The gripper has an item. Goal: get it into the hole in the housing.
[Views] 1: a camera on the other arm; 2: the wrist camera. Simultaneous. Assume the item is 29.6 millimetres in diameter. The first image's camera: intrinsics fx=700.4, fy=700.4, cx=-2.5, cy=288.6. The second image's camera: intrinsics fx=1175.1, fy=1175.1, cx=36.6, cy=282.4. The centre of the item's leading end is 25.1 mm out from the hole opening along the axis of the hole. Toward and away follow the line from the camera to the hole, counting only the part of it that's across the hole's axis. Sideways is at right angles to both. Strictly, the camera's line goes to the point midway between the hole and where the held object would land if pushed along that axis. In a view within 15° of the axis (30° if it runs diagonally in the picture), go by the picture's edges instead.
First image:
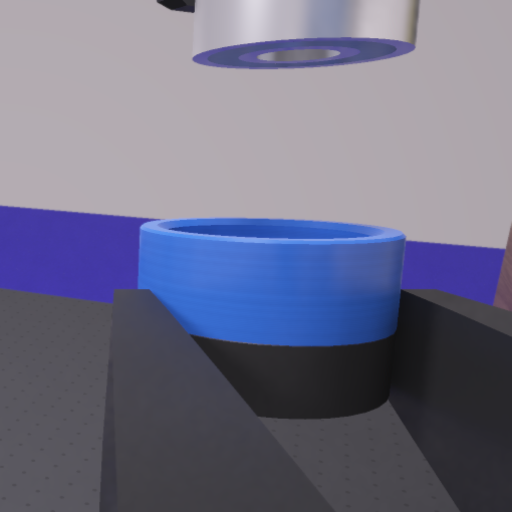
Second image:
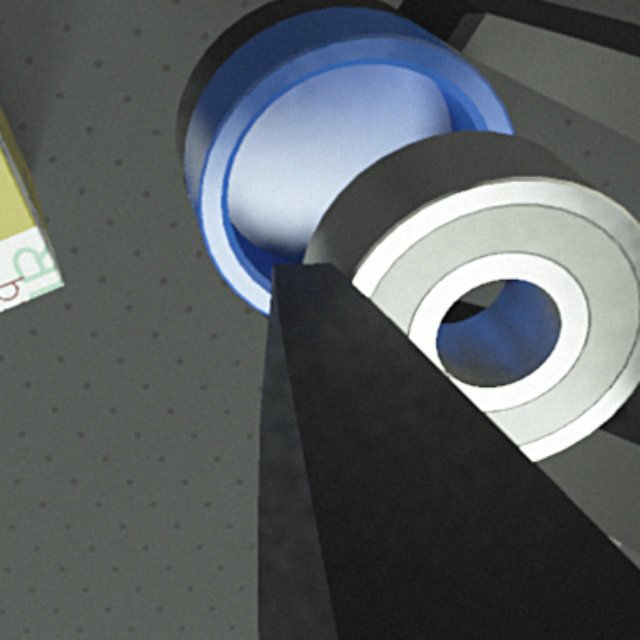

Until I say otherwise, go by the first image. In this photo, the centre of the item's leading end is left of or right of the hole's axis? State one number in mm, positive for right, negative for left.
2.8

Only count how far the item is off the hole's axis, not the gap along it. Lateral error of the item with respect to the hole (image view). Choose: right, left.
Right

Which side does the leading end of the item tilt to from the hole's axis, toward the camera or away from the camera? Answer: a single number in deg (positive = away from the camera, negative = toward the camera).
0

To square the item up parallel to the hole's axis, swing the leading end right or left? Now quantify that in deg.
0°

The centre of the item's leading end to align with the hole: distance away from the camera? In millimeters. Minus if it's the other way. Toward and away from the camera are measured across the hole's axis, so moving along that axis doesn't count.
0.8

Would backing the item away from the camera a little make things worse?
No
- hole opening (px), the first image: [265, 227]
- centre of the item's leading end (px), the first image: [297, 55]
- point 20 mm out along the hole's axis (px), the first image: [274, 93]
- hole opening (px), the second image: [358, 193]
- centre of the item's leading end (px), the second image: [451, 273]
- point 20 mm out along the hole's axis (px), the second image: [408, 263]
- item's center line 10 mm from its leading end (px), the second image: [487, 320]
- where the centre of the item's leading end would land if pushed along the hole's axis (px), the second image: [381, 182]
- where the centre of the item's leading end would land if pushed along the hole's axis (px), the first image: [284, 228]
